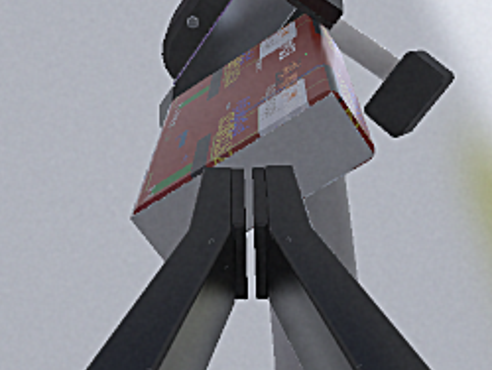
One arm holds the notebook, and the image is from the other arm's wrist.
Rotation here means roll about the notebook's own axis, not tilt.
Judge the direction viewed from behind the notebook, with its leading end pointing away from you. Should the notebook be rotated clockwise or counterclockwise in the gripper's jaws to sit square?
Clockwise
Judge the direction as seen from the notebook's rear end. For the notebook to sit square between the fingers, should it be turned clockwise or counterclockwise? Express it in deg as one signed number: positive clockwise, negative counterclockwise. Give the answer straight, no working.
21
